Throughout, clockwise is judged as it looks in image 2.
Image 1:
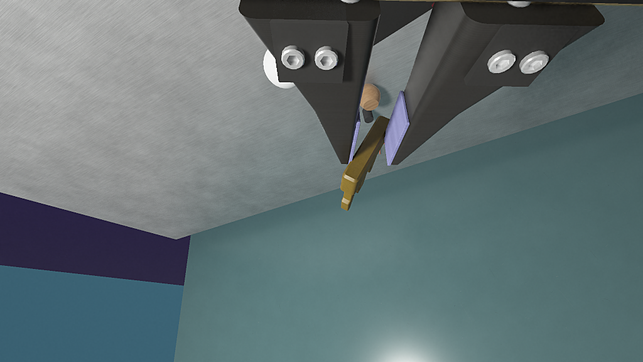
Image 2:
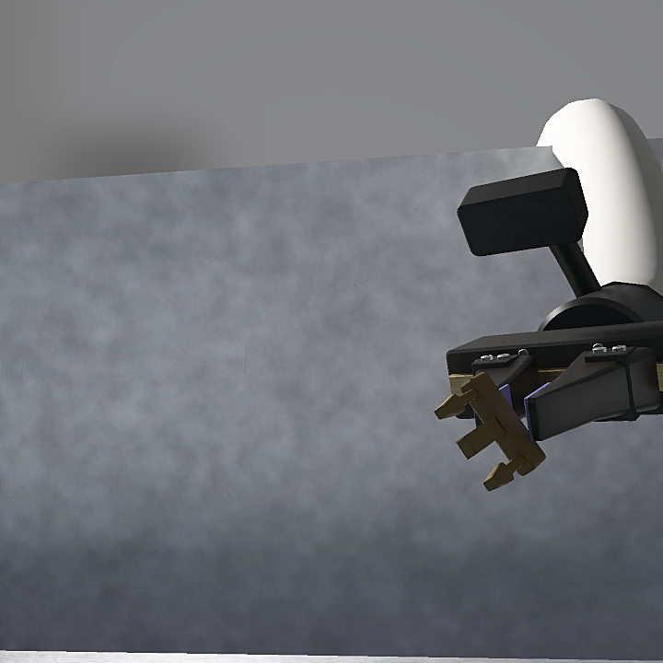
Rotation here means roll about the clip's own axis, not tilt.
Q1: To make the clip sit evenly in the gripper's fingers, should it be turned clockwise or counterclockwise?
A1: clockwise
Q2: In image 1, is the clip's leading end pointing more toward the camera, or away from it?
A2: away
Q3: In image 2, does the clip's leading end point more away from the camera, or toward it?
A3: toward
